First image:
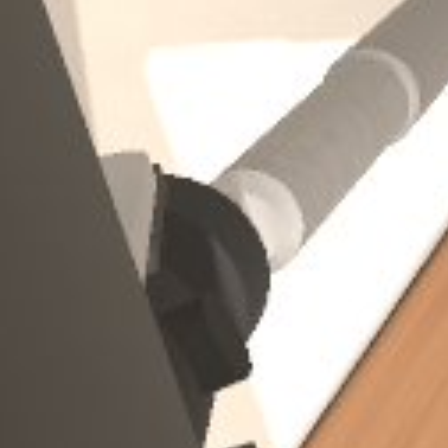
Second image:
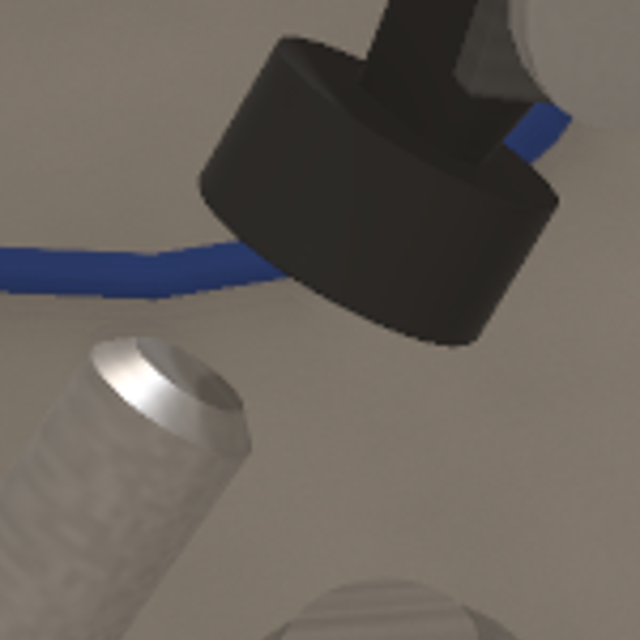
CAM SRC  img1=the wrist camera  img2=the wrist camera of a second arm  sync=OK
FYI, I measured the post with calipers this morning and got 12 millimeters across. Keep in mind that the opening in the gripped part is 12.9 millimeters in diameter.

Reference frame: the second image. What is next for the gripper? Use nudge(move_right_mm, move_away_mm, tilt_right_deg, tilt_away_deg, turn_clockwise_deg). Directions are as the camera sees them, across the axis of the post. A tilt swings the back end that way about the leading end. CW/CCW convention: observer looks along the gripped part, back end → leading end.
nudge(-3.6, -2.7, 4, 1, 0)
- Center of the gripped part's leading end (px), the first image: [171, 271]
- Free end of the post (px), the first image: [243, 229]
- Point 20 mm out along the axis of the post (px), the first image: [182, 292]
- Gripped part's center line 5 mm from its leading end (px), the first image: [158, 288]
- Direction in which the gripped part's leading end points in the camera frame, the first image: [0.24, -0.35, 0.90]
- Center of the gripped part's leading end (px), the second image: [337, 260]
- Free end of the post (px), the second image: [189, 373]
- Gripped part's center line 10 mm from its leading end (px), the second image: [416, 127]
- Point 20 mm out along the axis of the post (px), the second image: [366, 116]
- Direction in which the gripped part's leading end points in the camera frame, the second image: [-0.52, 0.84, 0.16]
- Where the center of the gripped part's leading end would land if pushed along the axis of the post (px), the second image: [243, 396]
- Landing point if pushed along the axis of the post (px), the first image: [204, 239]
